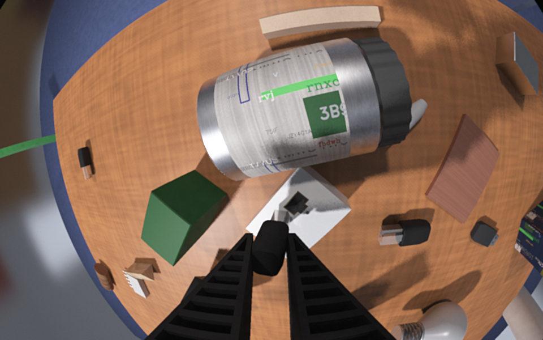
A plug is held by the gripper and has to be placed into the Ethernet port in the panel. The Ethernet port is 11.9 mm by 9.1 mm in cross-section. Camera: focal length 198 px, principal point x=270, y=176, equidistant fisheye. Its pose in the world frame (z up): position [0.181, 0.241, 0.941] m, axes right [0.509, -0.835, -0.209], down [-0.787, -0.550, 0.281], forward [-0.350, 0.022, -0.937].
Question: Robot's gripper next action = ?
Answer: Swing the plug's back end 2° to the near side, pivoting on its tip. Turn it 36° clockwise, as seen from its back end. Move the plug 6 mm right and 11 mm to the near side. Then slide it straight in.
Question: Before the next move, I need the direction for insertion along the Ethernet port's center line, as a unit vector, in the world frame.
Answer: [0.00, 0.00, -1.00]
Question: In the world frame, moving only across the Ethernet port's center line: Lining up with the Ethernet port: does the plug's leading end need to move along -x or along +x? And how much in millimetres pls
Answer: 12 mm +x
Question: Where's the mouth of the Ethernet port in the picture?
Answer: x=295, y=203
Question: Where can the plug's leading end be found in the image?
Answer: x=280, y=218
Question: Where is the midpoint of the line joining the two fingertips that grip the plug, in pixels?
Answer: x=270, y=243
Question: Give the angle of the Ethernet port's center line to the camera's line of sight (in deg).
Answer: 25
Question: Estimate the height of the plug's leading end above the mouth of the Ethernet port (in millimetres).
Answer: 2
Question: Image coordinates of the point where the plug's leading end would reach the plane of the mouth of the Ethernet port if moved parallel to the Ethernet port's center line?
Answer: x=281, y=216
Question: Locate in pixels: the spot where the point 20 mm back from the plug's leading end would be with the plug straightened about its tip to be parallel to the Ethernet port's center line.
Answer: x=273, y=238
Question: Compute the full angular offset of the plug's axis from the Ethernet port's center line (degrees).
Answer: 2
